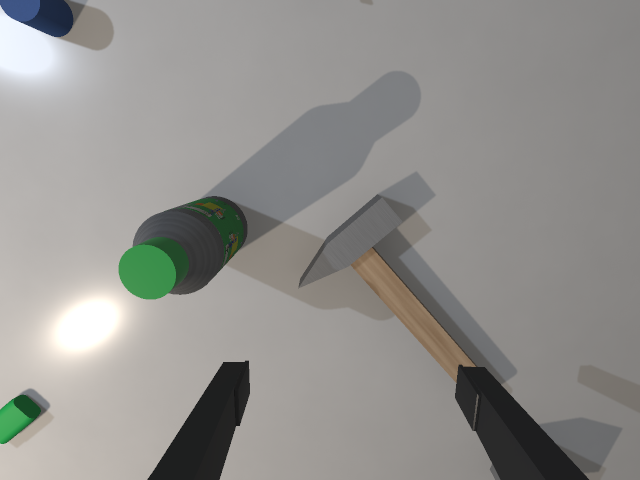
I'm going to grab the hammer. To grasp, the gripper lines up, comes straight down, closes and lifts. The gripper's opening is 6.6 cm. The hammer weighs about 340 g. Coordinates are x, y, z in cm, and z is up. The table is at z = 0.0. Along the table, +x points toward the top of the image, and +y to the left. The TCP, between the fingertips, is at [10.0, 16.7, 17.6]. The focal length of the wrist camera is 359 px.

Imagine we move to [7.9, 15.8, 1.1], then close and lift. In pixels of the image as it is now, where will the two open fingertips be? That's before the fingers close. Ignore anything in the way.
[305, 275] and [390, 276]

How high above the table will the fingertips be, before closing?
1.1 cm

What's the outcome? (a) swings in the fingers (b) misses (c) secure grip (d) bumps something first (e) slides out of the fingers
d

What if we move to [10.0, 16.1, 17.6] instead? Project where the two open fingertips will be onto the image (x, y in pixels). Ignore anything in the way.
[267, 377] and [474, 381]

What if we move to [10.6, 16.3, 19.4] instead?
[250, 397] and [496, 402]

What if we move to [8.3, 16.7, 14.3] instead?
[267, 365] and [424, 368]

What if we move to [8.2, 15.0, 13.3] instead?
[309, 354] and [456, 356]
